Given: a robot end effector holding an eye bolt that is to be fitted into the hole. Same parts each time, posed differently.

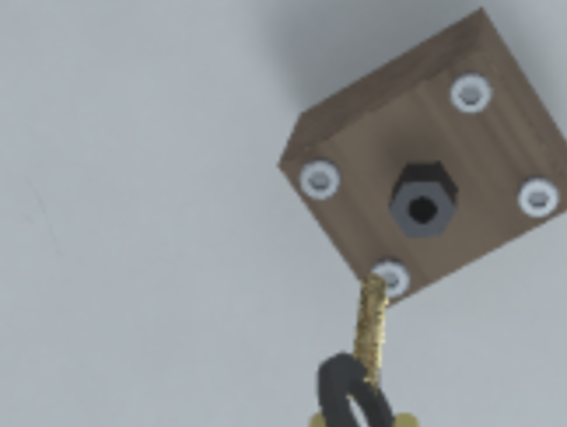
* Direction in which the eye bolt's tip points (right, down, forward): [0.00, -0.31, 0.95]

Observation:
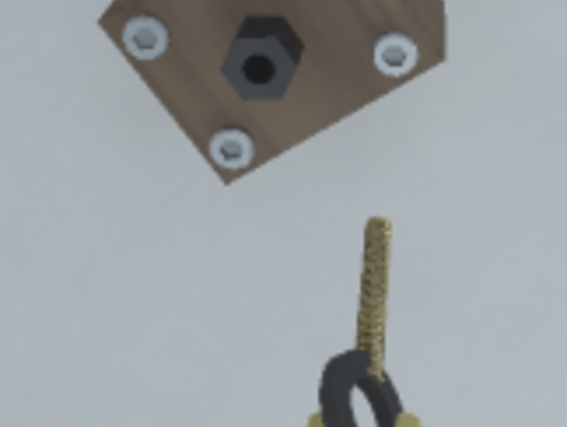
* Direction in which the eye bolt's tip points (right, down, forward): [0.01, -0.60, 0.80]
